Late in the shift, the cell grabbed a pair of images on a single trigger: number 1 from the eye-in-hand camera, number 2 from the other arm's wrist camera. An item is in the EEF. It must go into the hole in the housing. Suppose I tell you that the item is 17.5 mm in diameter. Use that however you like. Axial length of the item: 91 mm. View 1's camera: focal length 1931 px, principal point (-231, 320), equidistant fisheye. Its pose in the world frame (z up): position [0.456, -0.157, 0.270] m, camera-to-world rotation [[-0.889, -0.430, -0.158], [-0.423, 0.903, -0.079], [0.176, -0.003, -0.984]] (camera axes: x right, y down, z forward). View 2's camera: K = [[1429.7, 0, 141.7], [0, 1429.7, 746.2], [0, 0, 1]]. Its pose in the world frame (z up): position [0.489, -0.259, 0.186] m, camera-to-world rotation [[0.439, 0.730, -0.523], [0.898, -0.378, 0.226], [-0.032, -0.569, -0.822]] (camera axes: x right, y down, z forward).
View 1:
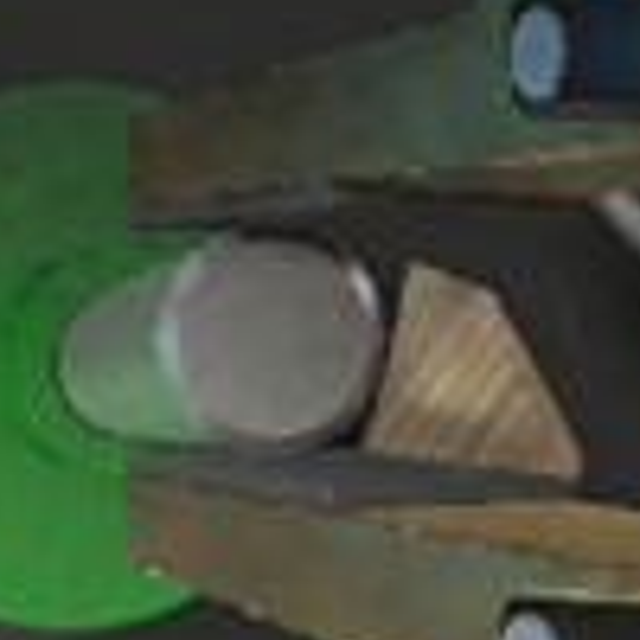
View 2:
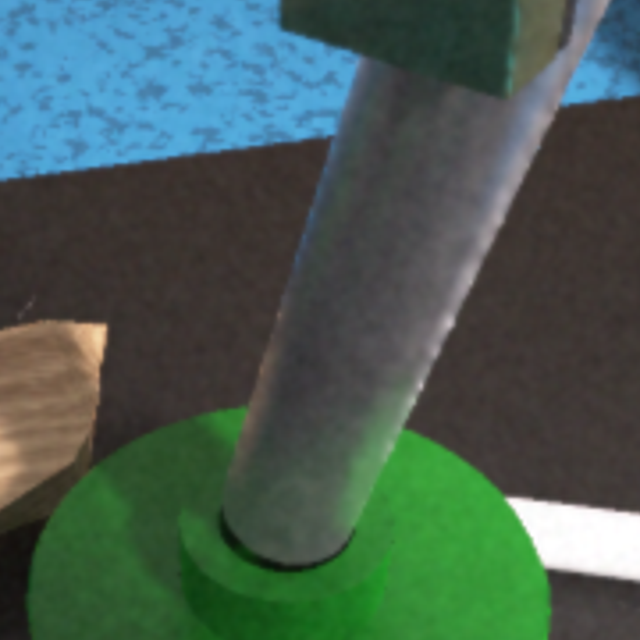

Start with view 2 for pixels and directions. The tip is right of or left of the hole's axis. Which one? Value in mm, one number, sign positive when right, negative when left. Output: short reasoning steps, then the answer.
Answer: Tip at (286, 511), hole at (286, 521)
Gap along the axis ≈ 1.9 mm
Pushed straight in, it lands at (285, 521)
Its miss has a component of 0.7 px left
Scale that way ≈ 7.72 px/mm
Offset = 0.7 / 7.72 = 0.1 mm
Answer: -0.1
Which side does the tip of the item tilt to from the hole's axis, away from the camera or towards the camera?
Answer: Away
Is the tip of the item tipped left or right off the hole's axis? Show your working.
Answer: Tip at (286, 511)
50 mm back along its center line: (400, 224)
If it were straight, that would be at (311, 159)
The difference has a component of 92.3 px right
At about 10.21 px/mm, that's 92.3 / 10.21 = 9.0 mm
Its tail end leans asin(9.0 / 50) = 10° that way, so its tip points left
Answer: Left
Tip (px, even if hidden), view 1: (128, 362)
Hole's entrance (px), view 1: (122, 363)
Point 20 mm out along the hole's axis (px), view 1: (184, 366)
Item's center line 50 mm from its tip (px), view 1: (191, 352)
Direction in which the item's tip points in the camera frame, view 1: [0.06, 0.04, 1.00]
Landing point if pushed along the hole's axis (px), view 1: (122, 362)
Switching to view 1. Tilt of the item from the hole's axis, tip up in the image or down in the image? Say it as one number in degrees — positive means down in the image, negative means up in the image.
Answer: 1
